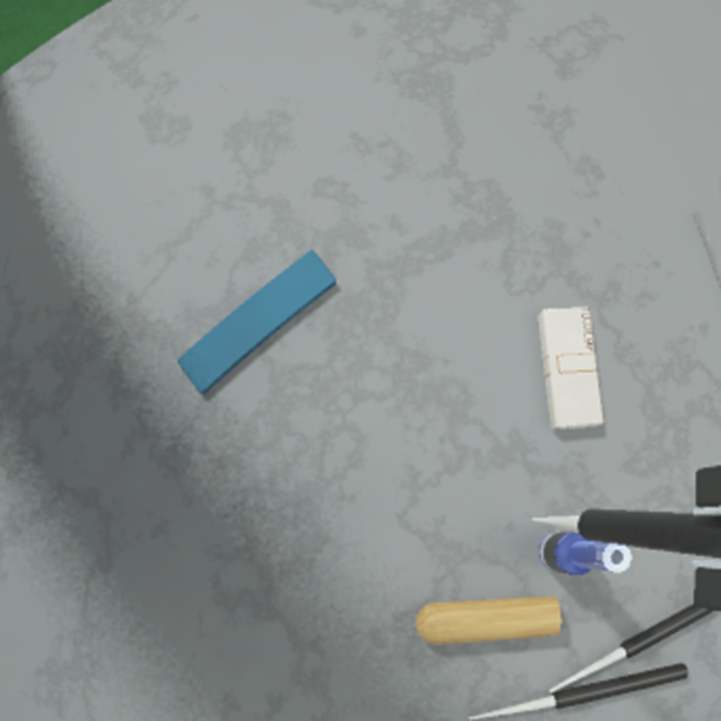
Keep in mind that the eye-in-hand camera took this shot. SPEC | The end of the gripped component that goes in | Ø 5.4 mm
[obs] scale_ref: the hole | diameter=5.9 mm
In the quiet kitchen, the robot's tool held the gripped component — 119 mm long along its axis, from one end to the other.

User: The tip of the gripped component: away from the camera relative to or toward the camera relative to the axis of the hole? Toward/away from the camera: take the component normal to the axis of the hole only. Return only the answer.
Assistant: Toward
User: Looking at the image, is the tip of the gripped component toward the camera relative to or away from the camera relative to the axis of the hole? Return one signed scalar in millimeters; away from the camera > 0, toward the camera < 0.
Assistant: -38.7
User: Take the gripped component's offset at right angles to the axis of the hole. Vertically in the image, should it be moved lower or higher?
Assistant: Lower
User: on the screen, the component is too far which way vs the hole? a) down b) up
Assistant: b
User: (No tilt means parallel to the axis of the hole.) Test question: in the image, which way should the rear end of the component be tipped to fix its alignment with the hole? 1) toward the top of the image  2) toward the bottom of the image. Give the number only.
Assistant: 1
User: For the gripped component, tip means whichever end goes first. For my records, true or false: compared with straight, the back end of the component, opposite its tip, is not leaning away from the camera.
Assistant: False
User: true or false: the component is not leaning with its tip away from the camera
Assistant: true
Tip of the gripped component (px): (533, 519)
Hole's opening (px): (617, 557)
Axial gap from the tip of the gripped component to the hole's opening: 18.1 mm
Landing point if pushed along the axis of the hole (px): (521, 520)
